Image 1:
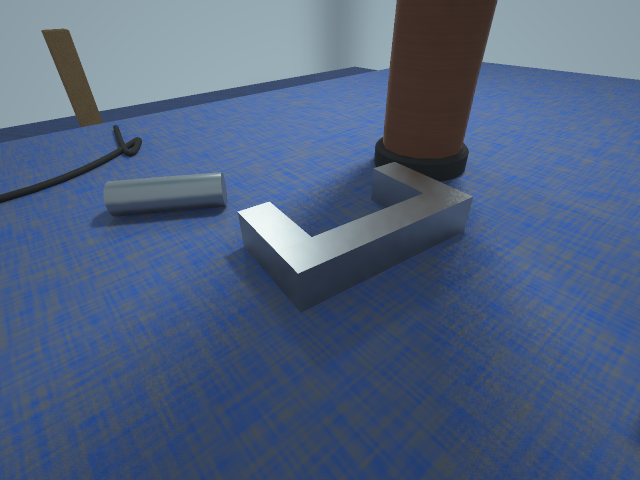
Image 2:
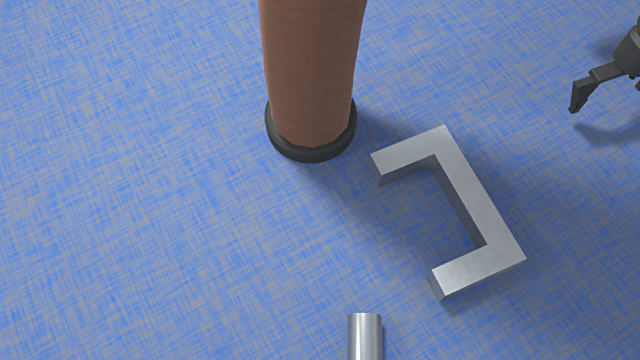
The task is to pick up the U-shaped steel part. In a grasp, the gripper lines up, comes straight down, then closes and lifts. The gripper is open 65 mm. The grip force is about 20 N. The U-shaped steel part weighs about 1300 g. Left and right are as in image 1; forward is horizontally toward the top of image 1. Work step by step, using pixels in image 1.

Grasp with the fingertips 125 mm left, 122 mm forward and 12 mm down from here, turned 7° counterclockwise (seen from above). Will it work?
Open fingertips: (345, 221) and (418, 266)
Their height above the table: 11 mm
Way in: clear.
The fingers overlap it by 17 mm from their tips.
Width at the pads: 23 mm
Once gripped, the pads press on it head-on.
Weight: about 1300 g
Center of mass: (366, 228), 16 mm horizontally from the middle of where it's gripped
The pads can hold that.
Answer: Yes.
